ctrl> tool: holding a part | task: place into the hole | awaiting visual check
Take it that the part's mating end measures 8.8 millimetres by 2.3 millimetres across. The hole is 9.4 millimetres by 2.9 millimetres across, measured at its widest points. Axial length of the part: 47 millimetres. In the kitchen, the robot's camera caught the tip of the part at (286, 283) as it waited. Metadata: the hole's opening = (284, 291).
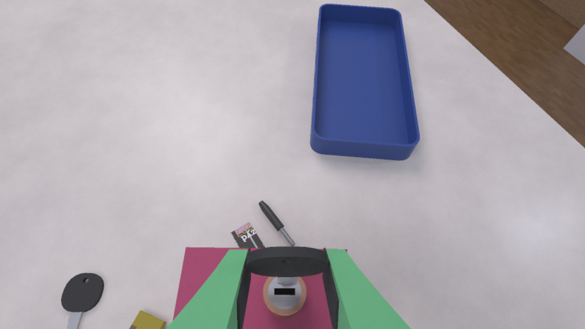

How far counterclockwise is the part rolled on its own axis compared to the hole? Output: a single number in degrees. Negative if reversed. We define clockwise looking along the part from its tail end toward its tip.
1
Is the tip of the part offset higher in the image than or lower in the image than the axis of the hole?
Higher
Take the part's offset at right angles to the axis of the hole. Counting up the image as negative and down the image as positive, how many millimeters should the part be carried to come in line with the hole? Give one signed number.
+2.3 mm
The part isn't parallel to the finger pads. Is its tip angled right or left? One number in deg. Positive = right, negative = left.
0
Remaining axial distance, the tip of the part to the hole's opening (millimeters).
Can't tell exactly from nearly end-on: probably 0 to 11 mm. A side view would help.
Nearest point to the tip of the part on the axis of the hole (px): (284, 288)
